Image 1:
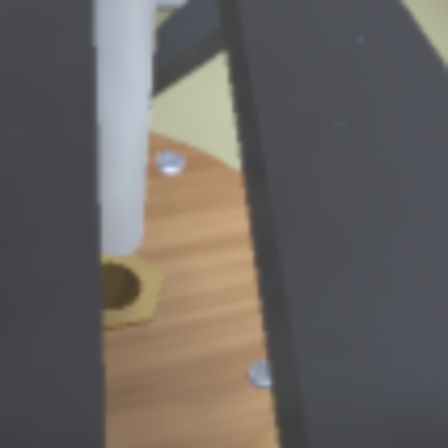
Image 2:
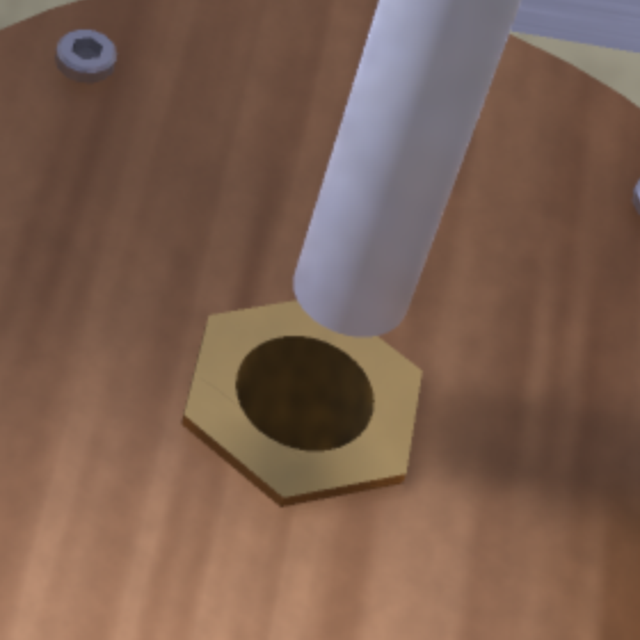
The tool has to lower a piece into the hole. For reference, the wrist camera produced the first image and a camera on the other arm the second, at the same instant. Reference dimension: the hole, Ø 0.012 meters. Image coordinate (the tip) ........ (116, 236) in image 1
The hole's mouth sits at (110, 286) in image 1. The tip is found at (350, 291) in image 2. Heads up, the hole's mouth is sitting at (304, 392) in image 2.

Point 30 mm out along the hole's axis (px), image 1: (124, 190)
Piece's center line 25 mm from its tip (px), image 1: (119, 150)
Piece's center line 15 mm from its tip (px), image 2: (394, 162)
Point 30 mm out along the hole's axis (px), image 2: (375, 160)
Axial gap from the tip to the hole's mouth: 14.7 mm
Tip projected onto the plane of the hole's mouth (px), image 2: (317, 398)
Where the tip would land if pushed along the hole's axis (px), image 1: (109, 281)

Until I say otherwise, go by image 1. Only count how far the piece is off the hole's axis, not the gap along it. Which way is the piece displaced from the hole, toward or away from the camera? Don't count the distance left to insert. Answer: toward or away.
away

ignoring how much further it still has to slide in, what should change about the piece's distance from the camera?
make it closer

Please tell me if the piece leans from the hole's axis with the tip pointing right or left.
Right

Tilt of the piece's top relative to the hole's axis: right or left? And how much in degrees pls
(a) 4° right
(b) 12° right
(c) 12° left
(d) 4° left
d

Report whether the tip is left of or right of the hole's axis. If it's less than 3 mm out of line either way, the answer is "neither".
neither
